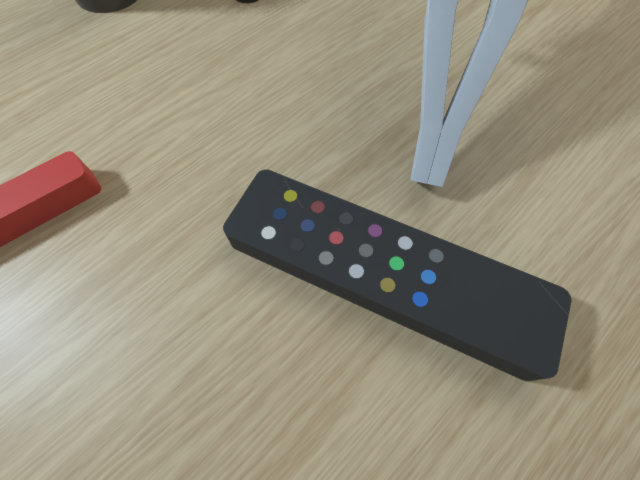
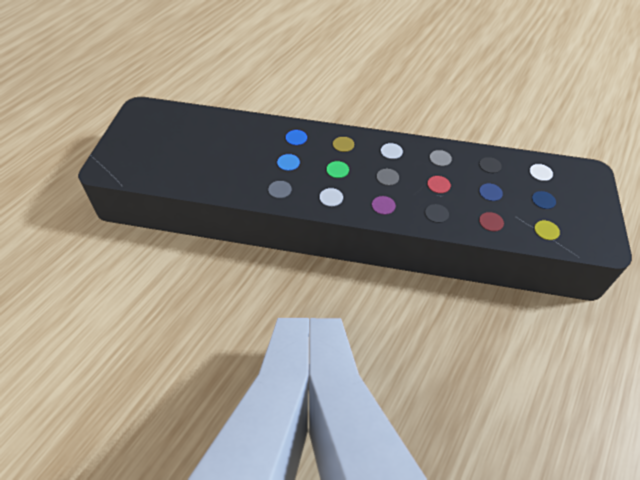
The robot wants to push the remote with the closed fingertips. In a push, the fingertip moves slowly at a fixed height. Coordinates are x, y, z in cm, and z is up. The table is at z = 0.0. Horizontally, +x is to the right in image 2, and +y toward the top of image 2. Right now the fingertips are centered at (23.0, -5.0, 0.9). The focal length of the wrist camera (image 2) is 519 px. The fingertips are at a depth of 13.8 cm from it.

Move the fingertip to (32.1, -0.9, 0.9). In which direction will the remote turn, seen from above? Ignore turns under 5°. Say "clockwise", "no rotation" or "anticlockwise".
anticlockwise

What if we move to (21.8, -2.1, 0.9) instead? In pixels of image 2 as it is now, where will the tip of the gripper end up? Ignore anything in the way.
(271, 255)

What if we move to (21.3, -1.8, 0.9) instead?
(254, 245)

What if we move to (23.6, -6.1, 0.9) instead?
(333, 384)

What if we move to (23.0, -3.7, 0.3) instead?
(309, 311)

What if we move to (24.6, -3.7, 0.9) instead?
(366, 300)
